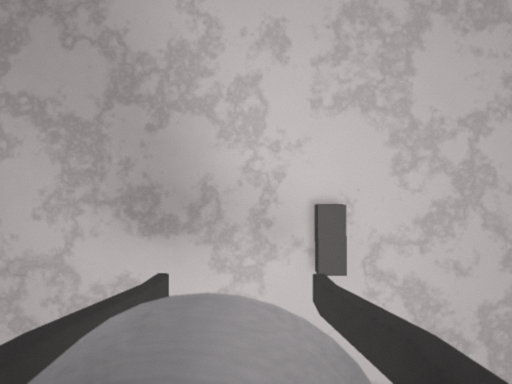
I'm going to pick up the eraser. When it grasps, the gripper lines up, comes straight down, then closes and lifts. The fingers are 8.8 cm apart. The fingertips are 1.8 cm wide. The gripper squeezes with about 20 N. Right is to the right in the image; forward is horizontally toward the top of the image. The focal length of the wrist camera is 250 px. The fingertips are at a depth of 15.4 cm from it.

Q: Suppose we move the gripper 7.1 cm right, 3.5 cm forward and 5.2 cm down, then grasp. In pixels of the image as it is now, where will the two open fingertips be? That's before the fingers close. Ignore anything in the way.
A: [277, 220] and [385, 220]

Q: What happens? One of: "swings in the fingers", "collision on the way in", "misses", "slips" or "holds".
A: misses

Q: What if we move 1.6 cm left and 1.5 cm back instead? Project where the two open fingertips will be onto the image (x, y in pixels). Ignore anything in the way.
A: [143, 312] and [286, 312]

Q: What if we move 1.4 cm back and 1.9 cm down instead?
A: [178, 297] and [306, 297]
